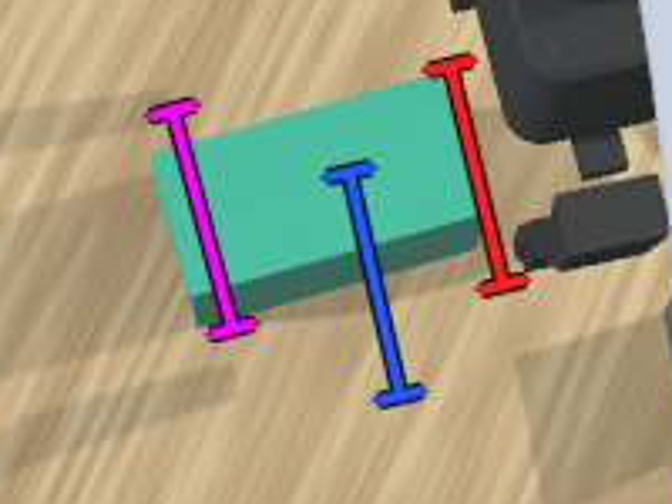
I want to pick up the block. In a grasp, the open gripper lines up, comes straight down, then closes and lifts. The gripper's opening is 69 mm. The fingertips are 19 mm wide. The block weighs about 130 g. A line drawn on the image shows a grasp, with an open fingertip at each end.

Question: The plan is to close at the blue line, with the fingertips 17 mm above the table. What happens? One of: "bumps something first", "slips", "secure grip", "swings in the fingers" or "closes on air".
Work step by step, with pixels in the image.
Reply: Open fingertips: (349, 172) and (400, 395)
Way in: a finger hits the block at (381, 124).
Answer: bumps something first
